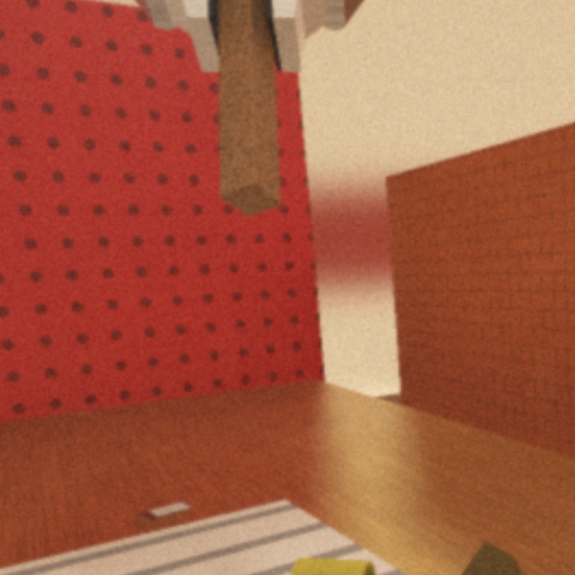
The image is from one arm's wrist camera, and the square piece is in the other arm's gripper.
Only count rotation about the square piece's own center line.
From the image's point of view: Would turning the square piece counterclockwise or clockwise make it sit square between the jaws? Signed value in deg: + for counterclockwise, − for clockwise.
-28
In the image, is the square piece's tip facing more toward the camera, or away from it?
Toward
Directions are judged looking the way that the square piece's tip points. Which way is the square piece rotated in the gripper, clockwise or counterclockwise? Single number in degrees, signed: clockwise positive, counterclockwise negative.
28
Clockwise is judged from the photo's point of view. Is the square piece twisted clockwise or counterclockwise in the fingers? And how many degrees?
Counterclockwise, 28°
